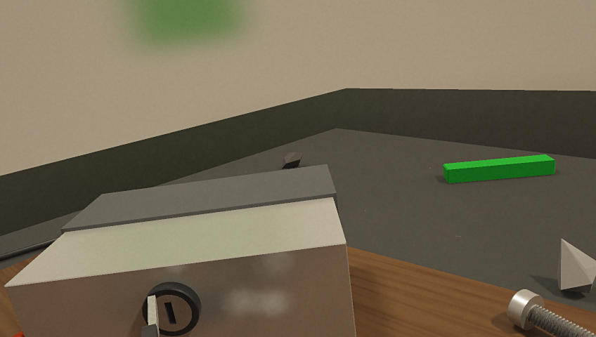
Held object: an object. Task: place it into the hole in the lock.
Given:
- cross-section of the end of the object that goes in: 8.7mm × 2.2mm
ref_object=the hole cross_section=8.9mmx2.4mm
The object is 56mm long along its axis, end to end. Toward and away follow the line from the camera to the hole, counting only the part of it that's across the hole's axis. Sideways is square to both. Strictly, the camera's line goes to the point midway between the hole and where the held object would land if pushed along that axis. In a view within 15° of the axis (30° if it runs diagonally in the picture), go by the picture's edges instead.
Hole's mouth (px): (170, 313)
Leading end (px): (153, 303)
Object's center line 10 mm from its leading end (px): (153, 320)
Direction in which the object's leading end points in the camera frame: [-0.33, -0.22, 0.92]
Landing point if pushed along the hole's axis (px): (158, 291)
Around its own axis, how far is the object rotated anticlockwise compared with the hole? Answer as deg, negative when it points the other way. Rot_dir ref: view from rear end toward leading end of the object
-5
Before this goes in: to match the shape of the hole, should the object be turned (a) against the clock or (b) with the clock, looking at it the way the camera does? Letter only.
a
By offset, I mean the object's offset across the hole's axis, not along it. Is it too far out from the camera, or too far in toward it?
Too far in toward the camera, 6.3 mm.
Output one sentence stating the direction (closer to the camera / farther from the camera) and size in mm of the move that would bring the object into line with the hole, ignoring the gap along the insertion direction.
Move it 6.3 mm farther from the camera.
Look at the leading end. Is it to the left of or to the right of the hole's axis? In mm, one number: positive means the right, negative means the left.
-6.5
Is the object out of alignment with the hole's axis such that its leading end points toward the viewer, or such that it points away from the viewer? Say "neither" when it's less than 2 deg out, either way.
Away
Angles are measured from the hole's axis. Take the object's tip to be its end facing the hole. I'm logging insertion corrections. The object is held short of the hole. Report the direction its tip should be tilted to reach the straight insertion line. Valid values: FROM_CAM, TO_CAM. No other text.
TO_CAM
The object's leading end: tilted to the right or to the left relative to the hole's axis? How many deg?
15 deg left
